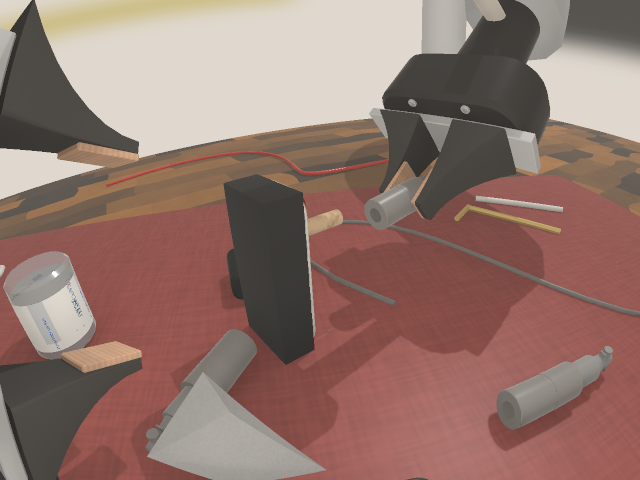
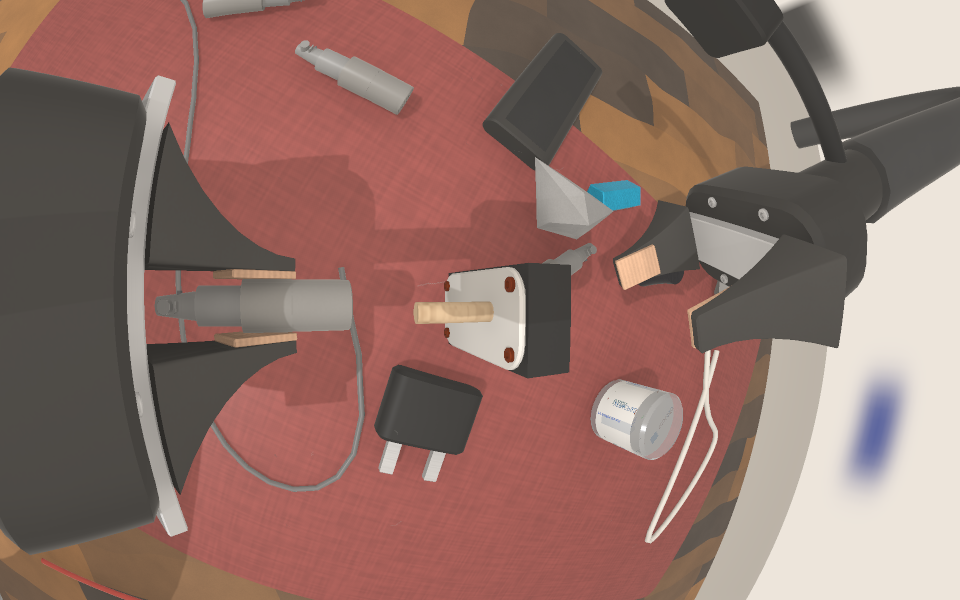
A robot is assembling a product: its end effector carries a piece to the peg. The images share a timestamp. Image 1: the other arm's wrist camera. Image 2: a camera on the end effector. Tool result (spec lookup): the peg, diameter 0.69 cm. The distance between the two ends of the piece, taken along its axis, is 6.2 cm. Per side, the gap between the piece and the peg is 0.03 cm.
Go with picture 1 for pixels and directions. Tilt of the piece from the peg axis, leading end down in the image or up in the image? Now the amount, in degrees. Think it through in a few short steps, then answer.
Leading end at (375, 215)
30 mm back along its center line: (414, 193)
If it were straight, that would be at (414, 200)
The difference has a component of 6.8 px up in the image
At about 1.9 px/mm, that's 6.8 / 1.9 = 3.6 mm
Its tail end leans asin(3.6 / 30) = 7° that way, so its leading end points down in the image
Final answer: Down, 7°

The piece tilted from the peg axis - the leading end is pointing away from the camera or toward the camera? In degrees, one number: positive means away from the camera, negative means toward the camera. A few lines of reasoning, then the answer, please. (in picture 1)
Leading end at (375, 215)
30 mm back along its center line: (414, 193)
If it were straight, that would be at (414, 200)
The difference has a component of 2.7 px toward the camera
At about 1.4 px/mm, that's 2.7 / 1.4 = 1.9 mm
Its tail end leans asin(1.9 / 30) = 4° that way, so its leading end points away from the camera
Final answer: 4

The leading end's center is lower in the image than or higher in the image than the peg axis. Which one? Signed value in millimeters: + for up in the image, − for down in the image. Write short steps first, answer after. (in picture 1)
Leading end at (375, 215), peg at (337, 216)
Gap along the axis ≈ 21.0 mm
Pushed straight on, it lands at (341, 228)
Its miss has a component of 12.0 px down in the image
Scale that way ≈ 2.28 px/mm
Offset = 12.0 / 2.28 = 5.3 mm
Final answer: -5.3

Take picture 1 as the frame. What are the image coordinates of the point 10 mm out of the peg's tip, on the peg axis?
(354, 210)

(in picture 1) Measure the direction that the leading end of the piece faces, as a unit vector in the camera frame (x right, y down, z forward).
[-0.78, 0.43, -0.46]

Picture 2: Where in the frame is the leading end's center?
(348, 304)

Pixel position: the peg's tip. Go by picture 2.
(416, 313)

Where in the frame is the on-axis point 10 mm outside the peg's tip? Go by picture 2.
(384, 313)

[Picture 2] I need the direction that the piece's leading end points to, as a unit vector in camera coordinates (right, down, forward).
[0.85, 0.00, 0.52]

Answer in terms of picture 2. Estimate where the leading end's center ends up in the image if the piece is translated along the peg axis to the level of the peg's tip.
(412, 304)

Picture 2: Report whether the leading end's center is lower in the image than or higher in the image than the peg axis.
Higher

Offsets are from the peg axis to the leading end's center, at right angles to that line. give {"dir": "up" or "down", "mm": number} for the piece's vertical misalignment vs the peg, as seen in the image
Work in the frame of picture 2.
{"dir": "up", "mm": 2.8}
